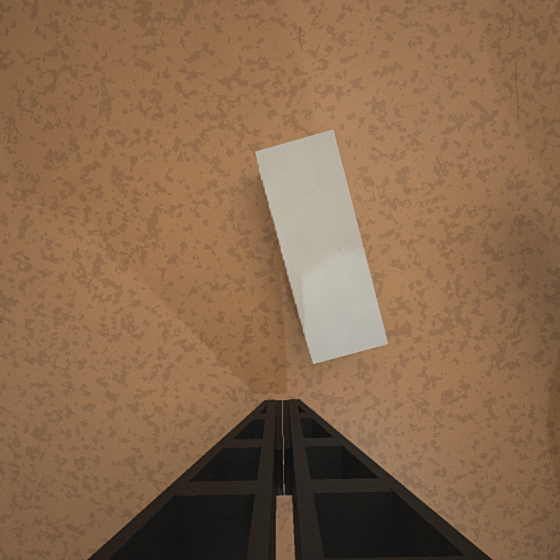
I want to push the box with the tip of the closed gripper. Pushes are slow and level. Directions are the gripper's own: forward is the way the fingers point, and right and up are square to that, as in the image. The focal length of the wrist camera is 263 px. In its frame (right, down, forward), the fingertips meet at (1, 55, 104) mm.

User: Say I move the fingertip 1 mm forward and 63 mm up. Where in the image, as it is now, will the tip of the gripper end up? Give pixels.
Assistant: (279, 258)

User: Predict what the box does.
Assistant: It slides along with almost no turn.
